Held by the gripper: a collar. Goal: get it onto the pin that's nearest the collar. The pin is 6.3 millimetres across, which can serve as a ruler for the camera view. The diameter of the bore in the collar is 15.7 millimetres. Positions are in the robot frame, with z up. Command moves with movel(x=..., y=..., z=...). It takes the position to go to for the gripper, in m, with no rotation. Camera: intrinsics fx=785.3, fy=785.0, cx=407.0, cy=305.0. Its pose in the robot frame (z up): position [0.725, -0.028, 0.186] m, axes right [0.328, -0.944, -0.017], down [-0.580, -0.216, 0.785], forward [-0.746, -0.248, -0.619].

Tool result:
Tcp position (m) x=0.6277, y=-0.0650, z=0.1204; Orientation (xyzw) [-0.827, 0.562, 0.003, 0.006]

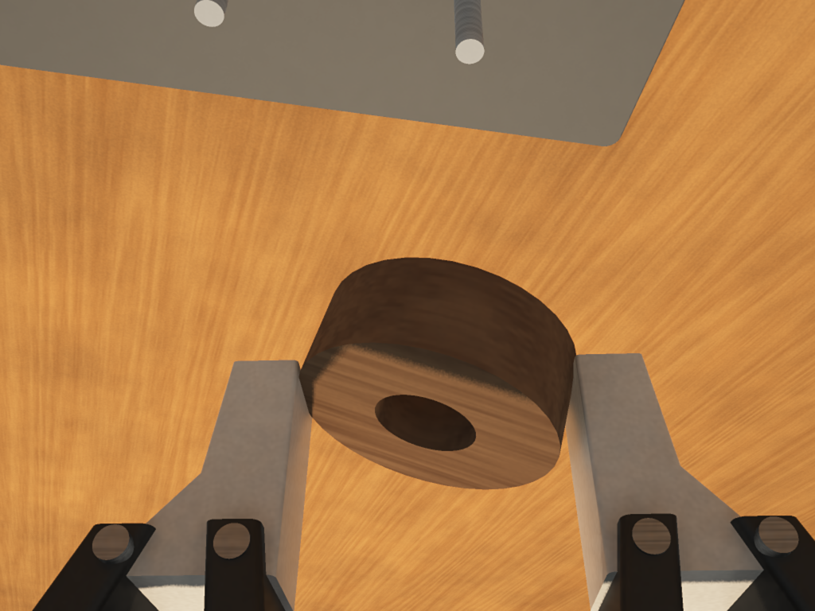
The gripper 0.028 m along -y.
movel(x=0.6277, y=-0.0930, z=0.1204)
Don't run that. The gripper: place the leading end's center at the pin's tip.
movel(x=0.6303, y=-0.0699, z=0.0423)
